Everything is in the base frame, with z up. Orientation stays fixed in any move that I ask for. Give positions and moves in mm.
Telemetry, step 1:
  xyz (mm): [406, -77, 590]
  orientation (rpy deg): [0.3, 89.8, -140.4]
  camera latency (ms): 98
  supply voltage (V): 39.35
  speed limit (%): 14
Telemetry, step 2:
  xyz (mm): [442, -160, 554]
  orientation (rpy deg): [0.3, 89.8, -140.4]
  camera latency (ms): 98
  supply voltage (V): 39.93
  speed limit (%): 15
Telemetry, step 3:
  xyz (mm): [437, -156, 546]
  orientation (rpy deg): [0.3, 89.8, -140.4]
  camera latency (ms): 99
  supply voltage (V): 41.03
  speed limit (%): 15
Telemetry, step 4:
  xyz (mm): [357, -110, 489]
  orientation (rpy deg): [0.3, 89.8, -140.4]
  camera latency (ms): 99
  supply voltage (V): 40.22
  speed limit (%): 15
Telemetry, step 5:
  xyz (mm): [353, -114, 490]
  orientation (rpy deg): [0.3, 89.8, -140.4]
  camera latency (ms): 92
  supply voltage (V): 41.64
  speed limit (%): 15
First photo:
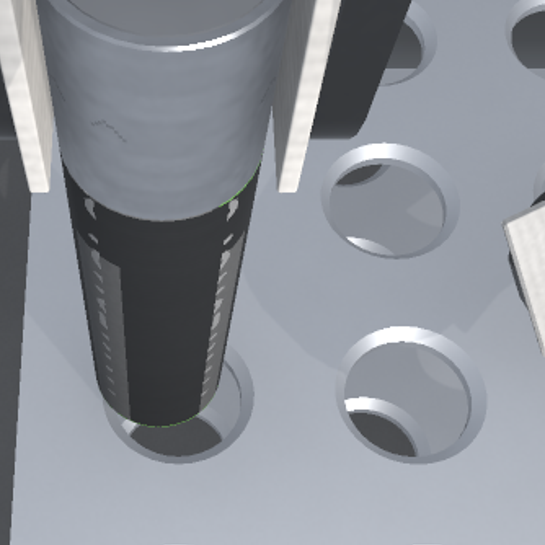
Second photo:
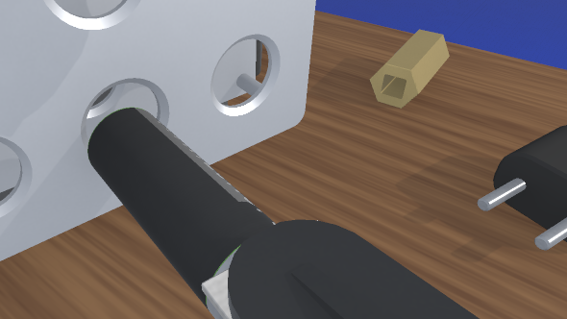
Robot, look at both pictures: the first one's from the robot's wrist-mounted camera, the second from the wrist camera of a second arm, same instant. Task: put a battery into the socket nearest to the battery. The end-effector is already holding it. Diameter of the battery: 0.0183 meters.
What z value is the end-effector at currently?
490
